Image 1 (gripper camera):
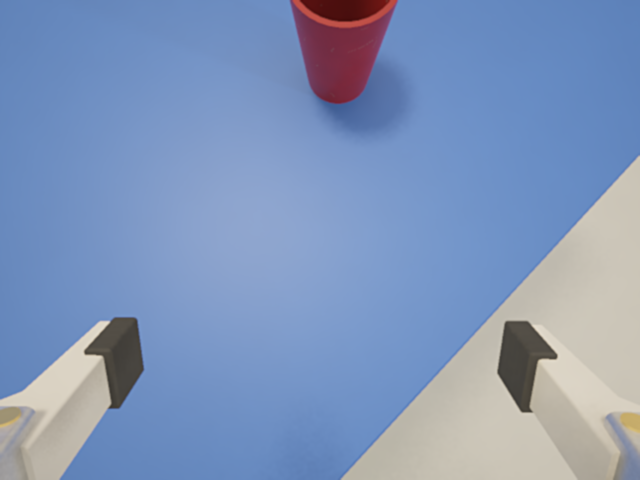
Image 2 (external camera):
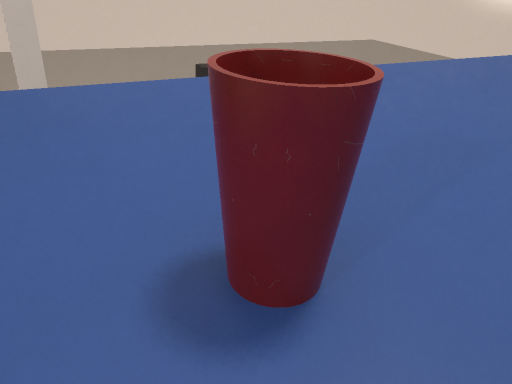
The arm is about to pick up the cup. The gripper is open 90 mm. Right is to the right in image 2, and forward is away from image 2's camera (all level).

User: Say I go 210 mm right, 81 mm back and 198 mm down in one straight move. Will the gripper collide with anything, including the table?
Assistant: Yes
